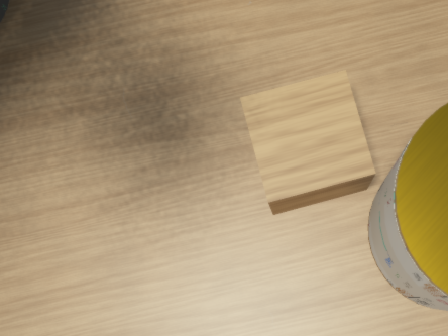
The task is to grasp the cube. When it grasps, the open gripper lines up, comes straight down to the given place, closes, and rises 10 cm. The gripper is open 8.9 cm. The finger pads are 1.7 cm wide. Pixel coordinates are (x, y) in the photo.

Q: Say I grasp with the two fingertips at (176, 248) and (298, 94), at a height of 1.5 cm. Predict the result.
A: A finger hits the cube on the way in.
